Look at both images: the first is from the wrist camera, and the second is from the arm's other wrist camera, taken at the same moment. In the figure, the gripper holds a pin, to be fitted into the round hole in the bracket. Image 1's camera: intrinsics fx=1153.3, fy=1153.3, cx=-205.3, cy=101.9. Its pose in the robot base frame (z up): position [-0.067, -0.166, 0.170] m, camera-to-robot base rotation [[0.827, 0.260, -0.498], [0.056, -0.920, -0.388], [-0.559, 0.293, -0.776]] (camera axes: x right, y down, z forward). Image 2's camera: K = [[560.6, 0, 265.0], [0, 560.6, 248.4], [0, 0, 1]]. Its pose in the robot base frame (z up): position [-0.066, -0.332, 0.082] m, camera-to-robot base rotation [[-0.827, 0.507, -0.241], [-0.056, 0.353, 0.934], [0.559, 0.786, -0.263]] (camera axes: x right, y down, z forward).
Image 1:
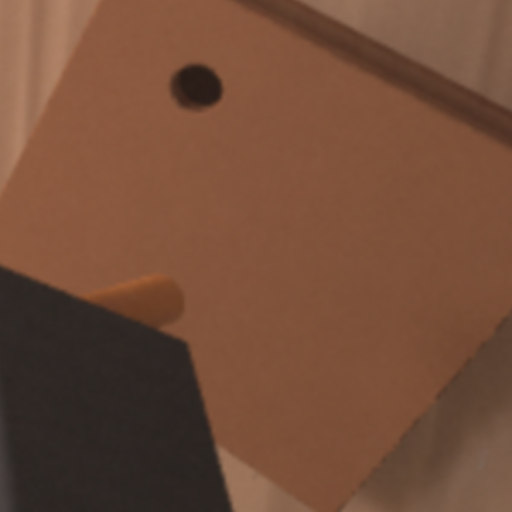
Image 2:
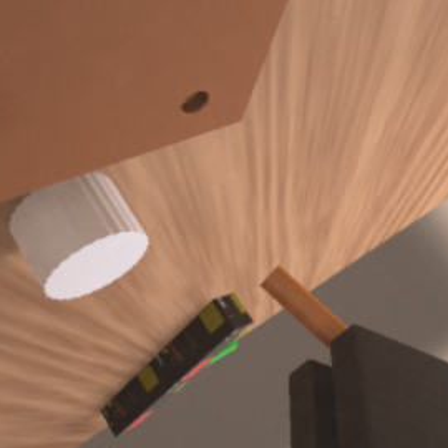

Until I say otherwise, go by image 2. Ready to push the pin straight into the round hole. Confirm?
No. Tilt the pin's back end 12° to the left and 14° nearer to the camera, pivoting on its tip. Shift the pin 8.2 mm to the right and 10.1 mm further from the camera. Then guide it straight in.
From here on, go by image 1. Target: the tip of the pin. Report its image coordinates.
(161, 299)
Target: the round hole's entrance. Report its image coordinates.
(196, 89)
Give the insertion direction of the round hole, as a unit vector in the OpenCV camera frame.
[0.56, -0.29, 0.78]
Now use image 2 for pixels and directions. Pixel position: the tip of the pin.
(269, 274)
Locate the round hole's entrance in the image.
(195, 103)
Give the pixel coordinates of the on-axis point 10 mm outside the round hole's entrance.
(218, 135)
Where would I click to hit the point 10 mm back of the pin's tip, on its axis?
(308, 310)
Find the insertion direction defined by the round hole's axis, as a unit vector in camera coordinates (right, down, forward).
[-0.56, -0.79, 0.26]
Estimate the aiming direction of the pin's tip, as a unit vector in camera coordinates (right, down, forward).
[-0.74, -0.67, 0.03]
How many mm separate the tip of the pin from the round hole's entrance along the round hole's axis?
44.8 mm
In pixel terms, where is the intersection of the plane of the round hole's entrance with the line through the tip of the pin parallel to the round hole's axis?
(149, 104)
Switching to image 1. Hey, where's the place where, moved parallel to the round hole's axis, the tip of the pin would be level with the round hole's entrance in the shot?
(264, 160)
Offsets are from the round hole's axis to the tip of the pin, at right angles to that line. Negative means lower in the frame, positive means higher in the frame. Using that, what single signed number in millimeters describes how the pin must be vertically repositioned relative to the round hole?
+8.2 mm
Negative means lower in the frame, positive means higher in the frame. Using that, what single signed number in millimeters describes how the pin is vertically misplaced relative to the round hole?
-8.2 mm
